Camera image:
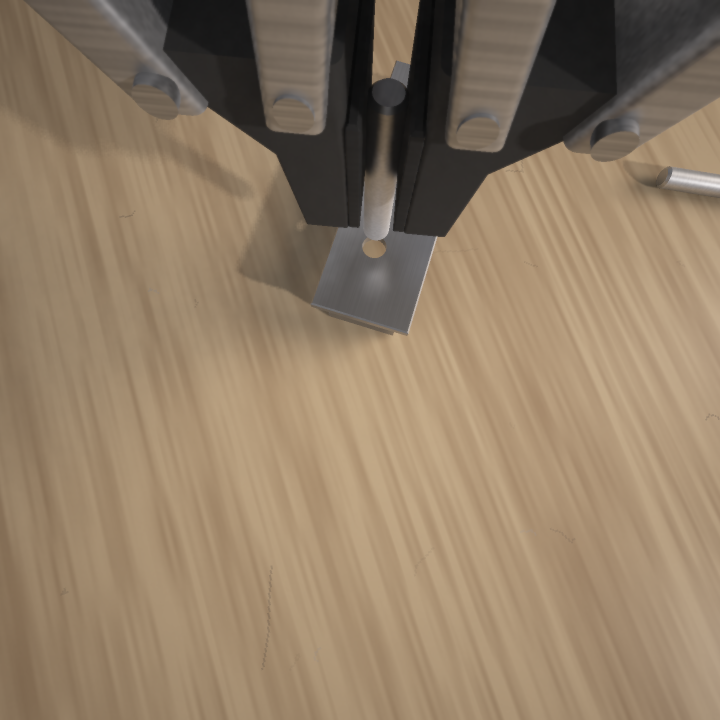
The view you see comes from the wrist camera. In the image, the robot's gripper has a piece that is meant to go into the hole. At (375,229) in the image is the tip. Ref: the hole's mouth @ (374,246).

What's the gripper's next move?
It's lined up and straight, so guide it straight in.
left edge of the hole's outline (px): (362,245)
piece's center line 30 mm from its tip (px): (384,136)
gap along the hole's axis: 8.8 mm
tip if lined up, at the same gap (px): (375,229)
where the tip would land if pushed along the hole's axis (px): (374,246)
